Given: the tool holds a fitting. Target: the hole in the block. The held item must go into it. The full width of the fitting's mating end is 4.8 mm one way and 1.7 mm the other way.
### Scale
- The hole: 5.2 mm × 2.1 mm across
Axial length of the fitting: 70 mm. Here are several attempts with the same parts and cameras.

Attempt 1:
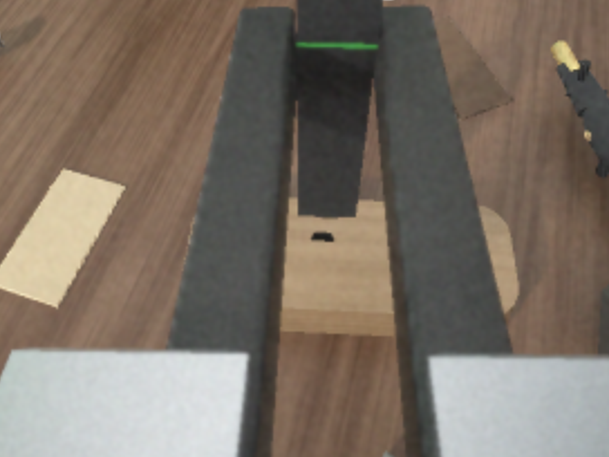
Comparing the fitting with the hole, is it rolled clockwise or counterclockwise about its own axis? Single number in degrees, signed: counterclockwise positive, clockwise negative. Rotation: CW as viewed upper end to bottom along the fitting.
+2
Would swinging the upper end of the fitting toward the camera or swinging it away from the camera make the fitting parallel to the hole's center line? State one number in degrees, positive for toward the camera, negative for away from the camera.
-4
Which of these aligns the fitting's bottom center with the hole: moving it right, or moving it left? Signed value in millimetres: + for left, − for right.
+1.0
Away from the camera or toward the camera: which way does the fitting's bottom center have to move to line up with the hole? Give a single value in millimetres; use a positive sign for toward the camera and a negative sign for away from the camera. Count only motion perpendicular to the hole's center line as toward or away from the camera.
-0.3
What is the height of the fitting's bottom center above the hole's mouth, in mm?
9.8 mm

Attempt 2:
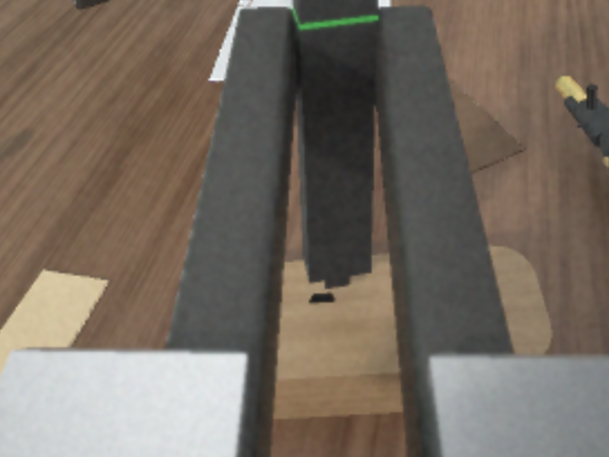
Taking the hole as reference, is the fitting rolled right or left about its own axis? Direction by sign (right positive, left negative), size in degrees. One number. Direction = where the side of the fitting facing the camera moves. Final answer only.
+12
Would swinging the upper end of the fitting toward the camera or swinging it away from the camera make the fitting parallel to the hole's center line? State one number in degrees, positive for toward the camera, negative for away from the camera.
-1
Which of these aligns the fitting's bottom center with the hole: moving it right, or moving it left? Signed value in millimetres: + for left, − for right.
+3.2
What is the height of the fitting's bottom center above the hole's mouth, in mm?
3.3 mm

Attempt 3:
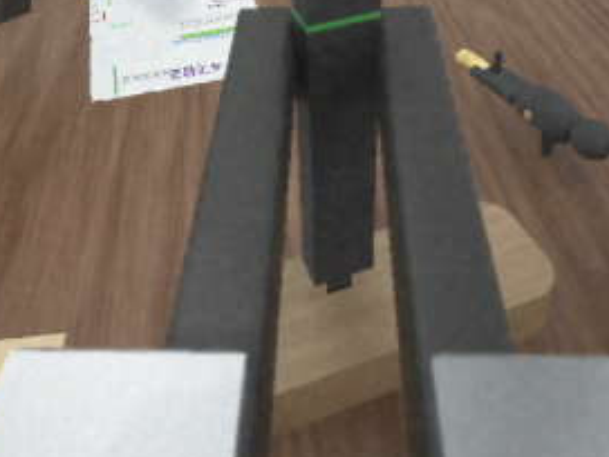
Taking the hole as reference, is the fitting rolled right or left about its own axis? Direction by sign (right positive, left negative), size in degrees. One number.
0
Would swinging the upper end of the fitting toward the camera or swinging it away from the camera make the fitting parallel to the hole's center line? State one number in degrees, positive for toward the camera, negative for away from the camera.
0
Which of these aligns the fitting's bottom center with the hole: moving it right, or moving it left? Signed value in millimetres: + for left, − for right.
-0.1
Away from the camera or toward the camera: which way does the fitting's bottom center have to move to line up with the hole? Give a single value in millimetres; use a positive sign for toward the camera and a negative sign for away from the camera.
0.0
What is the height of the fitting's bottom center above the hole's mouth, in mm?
0.5 mm

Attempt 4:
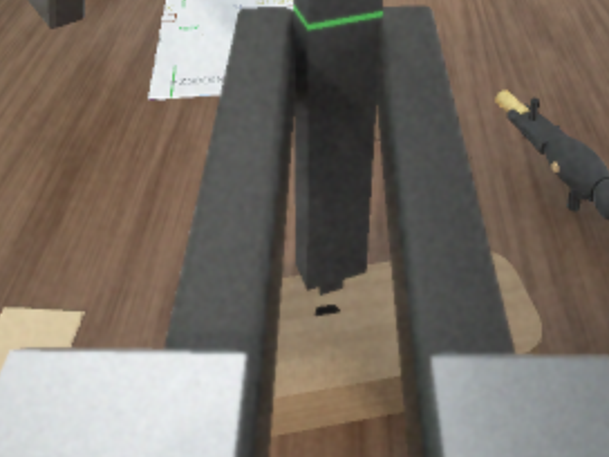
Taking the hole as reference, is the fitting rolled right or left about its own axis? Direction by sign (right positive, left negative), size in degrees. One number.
+10
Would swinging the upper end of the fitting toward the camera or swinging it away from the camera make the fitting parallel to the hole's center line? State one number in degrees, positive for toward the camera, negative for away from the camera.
+1
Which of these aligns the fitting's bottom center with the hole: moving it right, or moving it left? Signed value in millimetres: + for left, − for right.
+0.7
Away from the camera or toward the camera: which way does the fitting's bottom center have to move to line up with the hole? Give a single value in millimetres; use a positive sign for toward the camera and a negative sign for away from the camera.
-3.2
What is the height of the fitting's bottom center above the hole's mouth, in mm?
10.3 mm

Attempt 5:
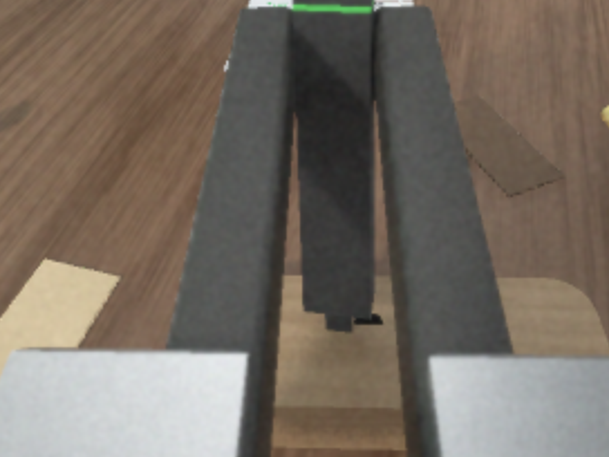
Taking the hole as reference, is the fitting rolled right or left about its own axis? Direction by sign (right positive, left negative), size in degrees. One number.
-8
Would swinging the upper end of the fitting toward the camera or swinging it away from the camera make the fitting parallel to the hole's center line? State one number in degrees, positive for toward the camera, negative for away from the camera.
+12
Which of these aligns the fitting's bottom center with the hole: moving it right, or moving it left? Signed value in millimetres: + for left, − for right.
-4.9
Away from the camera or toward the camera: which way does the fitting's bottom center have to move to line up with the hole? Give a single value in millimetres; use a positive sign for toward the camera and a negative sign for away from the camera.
-2.2
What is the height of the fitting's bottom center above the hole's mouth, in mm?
0.4 mm
